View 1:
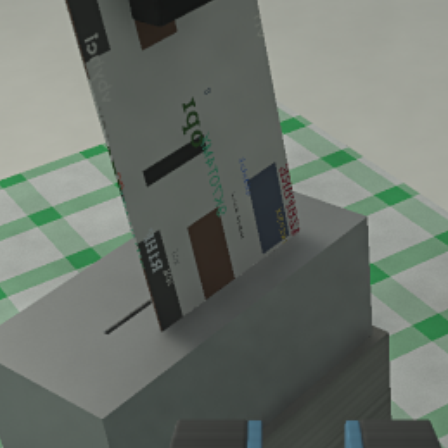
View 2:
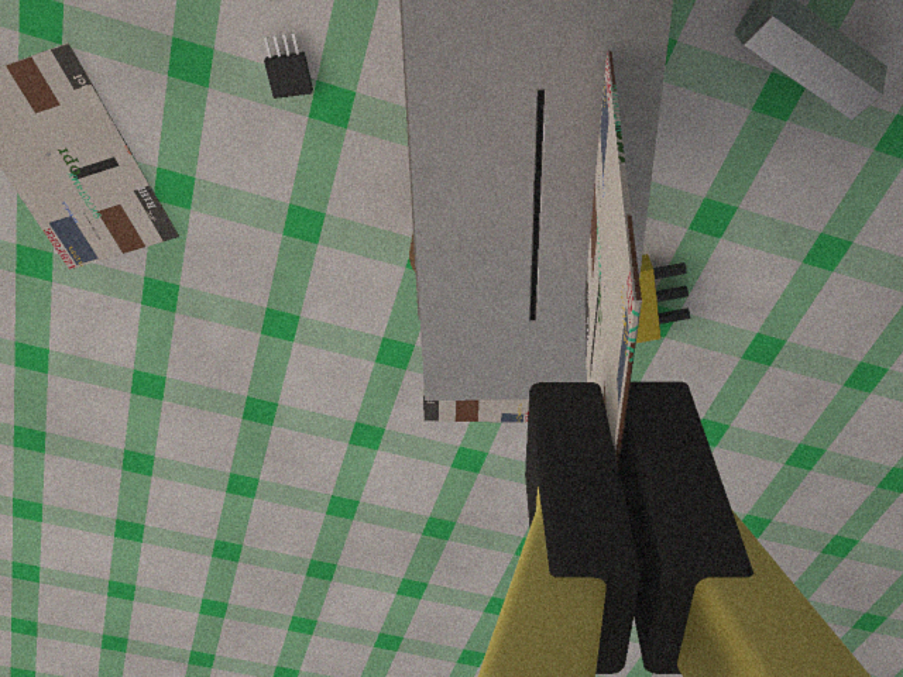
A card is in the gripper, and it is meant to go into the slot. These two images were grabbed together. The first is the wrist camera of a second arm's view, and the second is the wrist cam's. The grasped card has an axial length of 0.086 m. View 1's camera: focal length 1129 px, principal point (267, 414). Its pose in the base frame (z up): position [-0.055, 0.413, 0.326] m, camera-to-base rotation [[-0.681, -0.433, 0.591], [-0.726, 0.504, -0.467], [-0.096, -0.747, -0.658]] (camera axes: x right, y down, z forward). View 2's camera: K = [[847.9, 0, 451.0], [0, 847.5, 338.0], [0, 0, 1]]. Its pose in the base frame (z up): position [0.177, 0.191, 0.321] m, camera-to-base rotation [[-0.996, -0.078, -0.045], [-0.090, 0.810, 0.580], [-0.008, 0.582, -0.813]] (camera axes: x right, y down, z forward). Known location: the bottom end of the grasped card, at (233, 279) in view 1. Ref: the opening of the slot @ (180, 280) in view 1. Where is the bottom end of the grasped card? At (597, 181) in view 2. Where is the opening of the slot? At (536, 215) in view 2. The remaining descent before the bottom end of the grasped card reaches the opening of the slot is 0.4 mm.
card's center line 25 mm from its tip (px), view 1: (213, 193)
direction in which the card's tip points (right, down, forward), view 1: [0.18, 0.78, 0.60]
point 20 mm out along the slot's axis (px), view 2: (544, 263)
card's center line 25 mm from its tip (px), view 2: (600, 241)
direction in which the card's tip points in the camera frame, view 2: [0.11, -0.59, 0.80]
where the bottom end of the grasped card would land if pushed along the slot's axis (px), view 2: (596, 181)
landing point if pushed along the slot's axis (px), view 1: (233, 280)
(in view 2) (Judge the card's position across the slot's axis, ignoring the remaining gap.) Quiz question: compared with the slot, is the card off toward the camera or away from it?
Toward it
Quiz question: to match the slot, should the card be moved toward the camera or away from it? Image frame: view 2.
Away from it
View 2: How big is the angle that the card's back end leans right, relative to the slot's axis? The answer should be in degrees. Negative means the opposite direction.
-6
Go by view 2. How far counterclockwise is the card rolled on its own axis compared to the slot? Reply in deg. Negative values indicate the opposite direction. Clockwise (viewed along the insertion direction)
-1
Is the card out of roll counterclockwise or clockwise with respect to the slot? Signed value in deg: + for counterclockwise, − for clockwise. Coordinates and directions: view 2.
-1
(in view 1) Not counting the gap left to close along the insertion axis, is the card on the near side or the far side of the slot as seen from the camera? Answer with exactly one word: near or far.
near
